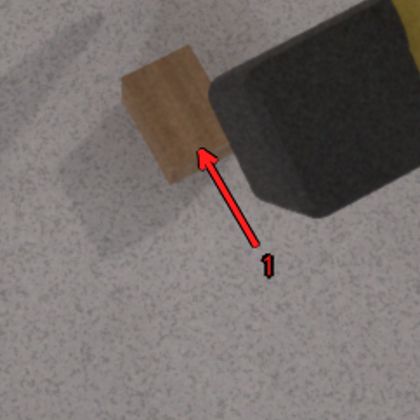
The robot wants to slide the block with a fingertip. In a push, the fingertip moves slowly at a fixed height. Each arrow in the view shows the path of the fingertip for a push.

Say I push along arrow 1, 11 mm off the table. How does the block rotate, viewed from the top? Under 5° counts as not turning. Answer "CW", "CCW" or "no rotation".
no rotation
